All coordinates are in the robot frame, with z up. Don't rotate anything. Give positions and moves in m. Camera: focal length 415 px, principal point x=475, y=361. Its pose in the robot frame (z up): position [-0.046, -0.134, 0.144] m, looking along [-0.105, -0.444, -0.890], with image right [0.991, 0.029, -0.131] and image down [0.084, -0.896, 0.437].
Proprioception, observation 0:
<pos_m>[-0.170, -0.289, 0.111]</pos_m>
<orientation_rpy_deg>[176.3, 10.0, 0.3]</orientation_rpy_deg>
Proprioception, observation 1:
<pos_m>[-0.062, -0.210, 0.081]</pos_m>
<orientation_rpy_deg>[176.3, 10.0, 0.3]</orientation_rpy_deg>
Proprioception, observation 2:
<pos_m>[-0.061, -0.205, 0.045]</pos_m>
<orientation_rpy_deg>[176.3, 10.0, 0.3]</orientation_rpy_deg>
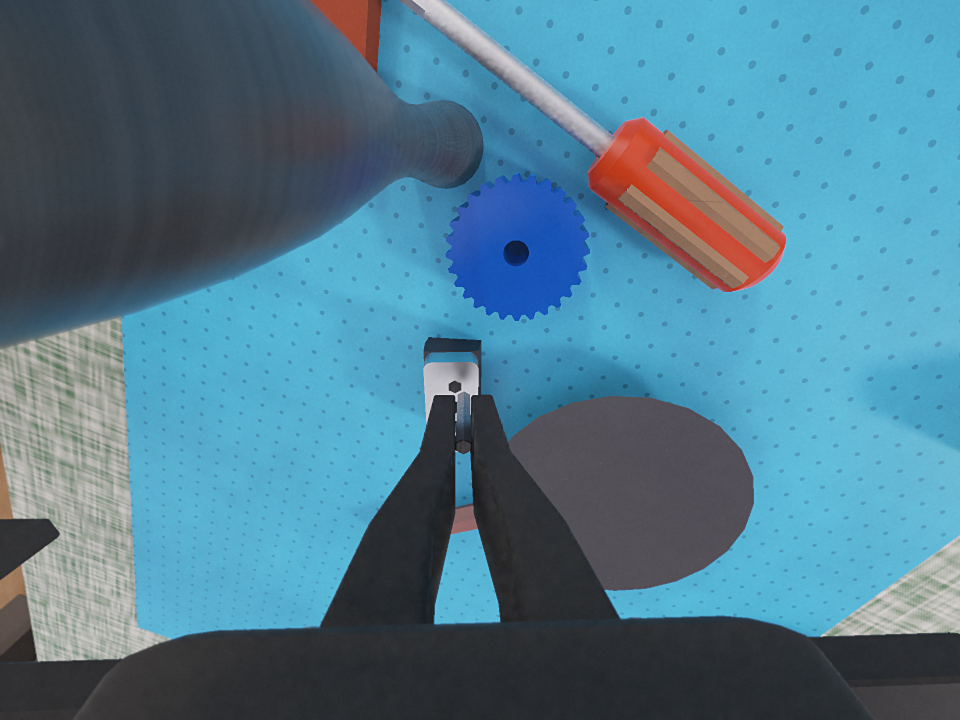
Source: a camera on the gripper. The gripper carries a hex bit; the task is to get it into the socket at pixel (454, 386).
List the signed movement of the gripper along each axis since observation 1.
[0.001, 0.005, -0.036]

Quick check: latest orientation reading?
[176.3, 10.0, 0.3]

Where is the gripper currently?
[-0.061, -0.205, 0.045]

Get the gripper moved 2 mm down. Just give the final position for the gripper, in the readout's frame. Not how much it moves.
[-0.061, -0.205, 0.043]
